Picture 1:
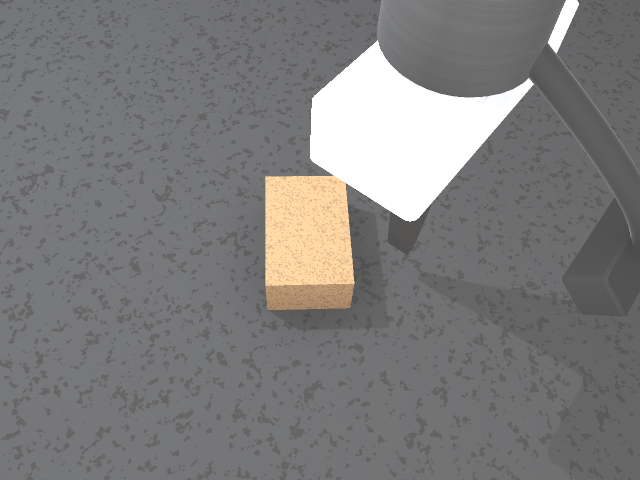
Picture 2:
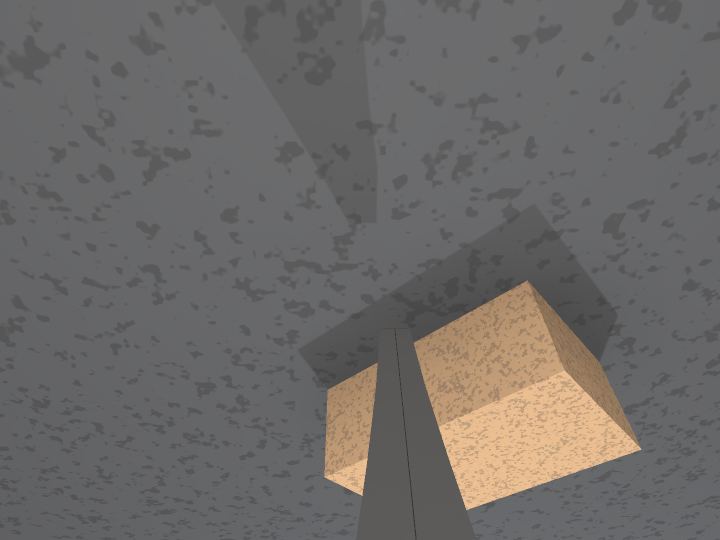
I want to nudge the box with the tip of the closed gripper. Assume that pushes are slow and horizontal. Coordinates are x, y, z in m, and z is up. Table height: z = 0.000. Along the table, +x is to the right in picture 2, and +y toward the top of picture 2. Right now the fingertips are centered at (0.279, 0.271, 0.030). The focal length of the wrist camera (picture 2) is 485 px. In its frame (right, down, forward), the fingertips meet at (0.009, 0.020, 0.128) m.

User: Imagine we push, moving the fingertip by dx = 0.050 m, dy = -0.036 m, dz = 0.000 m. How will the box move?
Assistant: It slides, and turns clockwise by about 30° (seen from above).

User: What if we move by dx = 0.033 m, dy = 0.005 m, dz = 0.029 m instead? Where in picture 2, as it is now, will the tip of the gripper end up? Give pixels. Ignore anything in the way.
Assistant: (560, 431)

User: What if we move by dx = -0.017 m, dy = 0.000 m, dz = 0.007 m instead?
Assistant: (329, 367)

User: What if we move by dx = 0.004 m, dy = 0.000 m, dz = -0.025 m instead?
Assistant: (401, 280)

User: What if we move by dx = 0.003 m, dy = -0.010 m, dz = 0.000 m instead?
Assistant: (402, 368)

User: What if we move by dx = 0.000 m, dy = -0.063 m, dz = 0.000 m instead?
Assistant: (384, 461)
